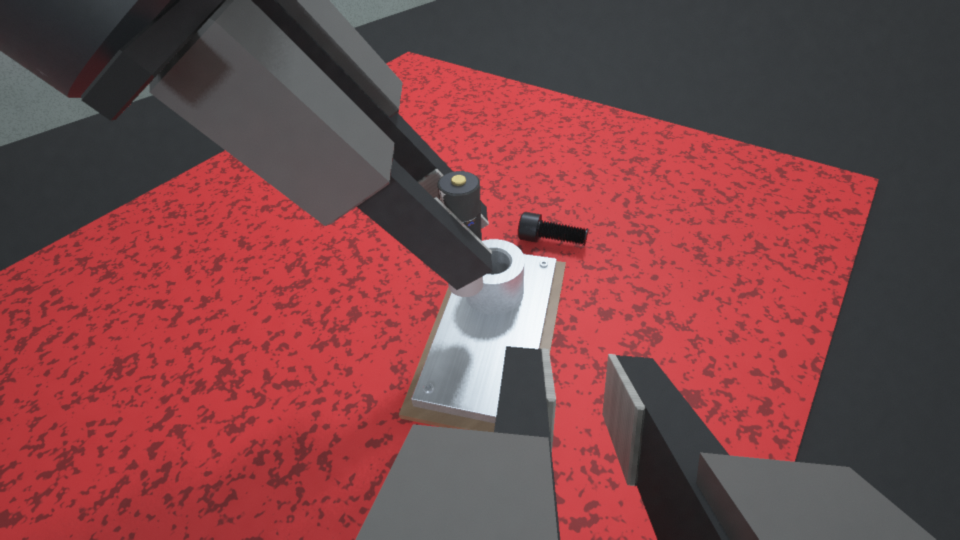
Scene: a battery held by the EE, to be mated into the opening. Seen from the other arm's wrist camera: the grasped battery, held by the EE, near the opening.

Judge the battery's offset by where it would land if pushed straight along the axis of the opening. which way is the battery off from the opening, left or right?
left
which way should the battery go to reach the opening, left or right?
right
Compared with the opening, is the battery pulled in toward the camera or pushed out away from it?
Pulled in
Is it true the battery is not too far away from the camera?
Yes
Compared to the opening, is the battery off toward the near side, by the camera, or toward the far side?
Toward the near side, 18.1 mm.
